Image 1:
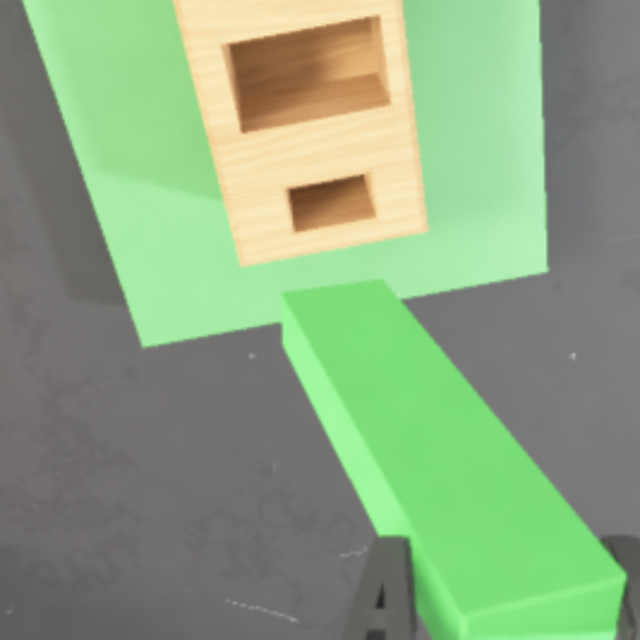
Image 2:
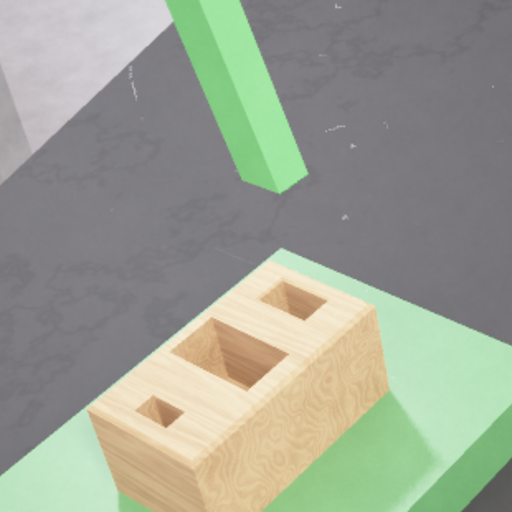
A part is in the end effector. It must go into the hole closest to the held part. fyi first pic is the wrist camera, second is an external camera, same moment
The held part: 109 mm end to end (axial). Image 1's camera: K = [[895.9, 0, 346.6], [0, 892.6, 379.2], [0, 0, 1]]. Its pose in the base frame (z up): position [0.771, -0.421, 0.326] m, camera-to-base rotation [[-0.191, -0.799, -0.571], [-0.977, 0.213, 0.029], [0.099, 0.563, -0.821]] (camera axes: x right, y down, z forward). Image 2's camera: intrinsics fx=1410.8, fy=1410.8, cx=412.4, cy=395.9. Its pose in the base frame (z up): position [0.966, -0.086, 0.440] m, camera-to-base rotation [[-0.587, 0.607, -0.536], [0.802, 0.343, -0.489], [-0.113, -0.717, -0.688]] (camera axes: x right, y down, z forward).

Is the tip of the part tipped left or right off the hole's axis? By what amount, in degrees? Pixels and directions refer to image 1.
left, 11.5°

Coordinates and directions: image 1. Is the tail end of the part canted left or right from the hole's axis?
right

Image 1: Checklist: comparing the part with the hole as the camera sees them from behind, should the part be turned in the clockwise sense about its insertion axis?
No

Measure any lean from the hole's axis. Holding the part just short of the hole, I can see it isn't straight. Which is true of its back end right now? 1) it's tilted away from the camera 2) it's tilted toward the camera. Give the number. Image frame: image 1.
2

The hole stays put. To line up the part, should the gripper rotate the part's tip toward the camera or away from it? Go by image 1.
Rotate the tip 2.3° toward the camera.

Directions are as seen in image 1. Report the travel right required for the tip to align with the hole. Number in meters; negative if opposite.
0.0053

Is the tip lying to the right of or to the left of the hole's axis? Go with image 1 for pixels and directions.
left

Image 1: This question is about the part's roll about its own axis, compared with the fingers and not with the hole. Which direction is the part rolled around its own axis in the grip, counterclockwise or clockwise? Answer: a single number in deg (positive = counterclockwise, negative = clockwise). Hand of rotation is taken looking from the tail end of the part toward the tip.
0.9
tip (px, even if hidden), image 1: (331, 311)
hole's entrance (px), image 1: (331, 204)
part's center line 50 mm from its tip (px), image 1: (401, 418)
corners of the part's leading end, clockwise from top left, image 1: (282, 293), (378, 280), (378, 327), (285, 341)
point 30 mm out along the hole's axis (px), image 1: (341, 249)
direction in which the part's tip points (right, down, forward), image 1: [-0.29, -0.48, 0.83]
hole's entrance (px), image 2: (292, 298)
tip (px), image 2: (275, 178)
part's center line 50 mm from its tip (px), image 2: (226, 59)
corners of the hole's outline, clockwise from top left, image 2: (258, 298), (282, 278), (327, 298), (304, 319)
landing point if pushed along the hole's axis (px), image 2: (302, 302)
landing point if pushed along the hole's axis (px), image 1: (314, 208)

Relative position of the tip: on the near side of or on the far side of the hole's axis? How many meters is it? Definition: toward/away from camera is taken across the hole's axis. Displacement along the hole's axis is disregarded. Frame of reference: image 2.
near side, 0.0040 m

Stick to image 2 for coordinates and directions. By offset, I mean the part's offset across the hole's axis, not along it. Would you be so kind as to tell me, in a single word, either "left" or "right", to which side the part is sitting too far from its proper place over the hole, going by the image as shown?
right

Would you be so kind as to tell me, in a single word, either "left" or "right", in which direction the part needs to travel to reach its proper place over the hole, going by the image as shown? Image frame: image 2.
left
